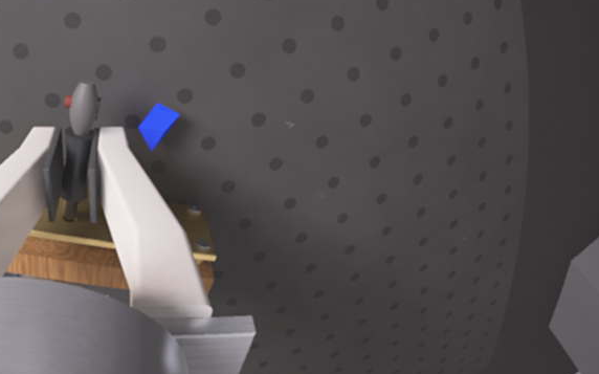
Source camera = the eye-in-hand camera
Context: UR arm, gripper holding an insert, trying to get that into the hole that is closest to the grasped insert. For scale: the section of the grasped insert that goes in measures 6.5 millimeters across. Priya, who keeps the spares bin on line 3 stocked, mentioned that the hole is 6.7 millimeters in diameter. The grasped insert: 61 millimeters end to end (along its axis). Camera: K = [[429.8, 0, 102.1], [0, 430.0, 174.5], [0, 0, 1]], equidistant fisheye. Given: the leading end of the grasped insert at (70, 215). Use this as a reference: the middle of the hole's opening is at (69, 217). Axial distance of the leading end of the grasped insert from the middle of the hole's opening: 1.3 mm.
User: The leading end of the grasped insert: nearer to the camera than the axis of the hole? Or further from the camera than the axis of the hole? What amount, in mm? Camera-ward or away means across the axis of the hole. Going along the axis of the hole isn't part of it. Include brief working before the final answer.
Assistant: Tip at (70, 215), hole at (69, 217)
Gap along the axis ≈ 1.3 mm
Pushed straight in, it lands at (69, 217)
Its miss has a component of 0.1 px nearer to the camera
Scale that way ≈ 1.31 px/mm
Offset = 0.1 / 1.31 = 0.1 mm
Answer: 0.1 mm nearer
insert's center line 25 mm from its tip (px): (76, 165)
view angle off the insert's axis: 55°
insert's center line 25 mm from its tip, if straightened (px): (76, 165)
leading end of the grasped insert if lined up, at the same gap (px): (69, 215)
